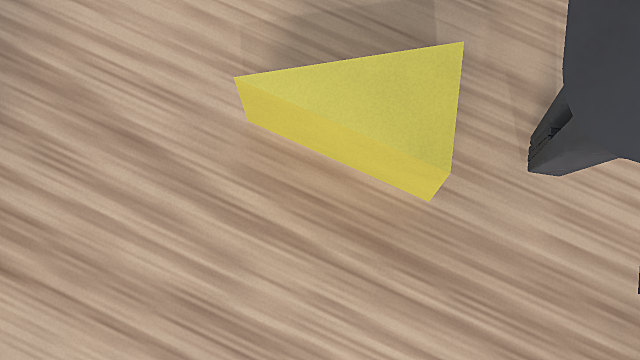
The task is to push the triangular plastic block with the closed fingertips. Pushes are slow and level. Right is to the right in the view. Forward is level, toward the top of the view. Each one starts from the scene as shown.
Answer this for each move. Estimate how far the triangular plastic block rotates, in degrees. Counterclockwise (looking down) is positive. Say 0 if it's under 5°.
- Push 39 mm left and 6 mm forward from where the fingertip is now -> 0
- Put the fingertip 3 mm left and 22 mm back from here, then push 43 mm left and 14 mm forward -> -11
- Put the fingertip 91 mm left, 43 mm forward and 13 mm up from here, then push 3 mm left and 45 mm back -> 33
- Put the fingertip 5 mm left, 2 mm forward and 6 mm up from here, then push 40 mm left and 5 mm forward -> 0
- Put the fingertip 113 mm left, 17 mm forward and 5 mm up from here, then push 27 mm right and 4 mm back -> 0
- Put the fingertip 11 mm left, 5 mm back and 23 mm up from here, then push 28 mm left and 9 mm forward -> 0
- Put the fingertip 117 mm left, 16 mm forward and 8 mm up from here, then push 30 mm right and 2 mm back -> 0
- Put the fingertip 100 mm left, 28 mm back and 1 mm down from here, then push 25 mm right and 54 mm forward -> -48
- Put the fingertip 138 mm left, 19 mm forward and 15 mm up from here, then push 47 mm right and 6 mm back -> 0
